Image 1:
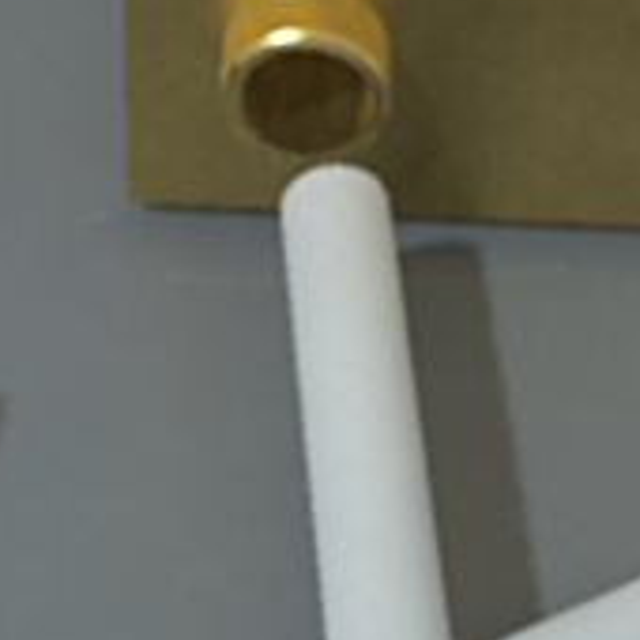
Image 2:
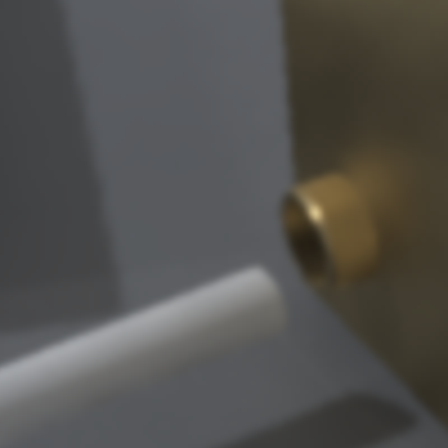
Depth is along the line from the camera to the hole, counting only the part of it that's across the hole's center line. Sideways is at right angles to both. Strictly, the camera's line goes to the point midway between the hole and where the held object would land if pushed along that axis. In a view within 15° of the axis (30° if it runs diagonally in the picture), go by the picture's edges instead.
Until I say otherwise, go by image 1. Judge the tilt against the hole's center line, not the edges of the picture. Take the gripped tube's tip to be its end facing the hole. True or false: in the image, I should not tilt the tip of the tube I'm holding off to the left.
True
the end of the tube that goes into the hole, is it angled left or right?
left
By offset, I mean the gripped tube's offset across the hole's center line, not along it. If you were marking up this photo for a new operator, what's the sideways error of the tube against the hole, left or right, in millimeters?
Right, 2.1 mm
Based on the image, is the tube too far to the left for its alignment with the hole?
No
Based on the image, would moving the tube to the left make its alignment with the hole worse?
No
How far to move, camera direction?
4.5 mm toward the camera.
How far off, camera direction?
4.5 mm too far from the camera.
